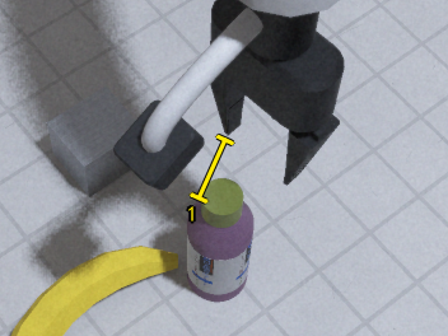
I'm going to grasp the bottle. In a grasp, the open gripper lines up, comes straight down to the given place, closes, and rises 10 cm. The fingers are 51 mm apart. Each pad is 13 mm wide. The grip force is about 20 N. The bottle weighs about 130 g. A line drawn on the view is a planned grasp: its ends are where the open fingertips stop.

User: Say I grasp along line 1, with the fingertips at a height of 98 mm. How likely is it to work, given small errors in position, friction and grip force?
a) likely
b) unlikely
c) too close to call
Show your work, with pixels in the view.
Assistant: Open fingertips: (198, 198) and (225, 139)
Way in: a finger hits the bottle at (207, 183).
Answer: b
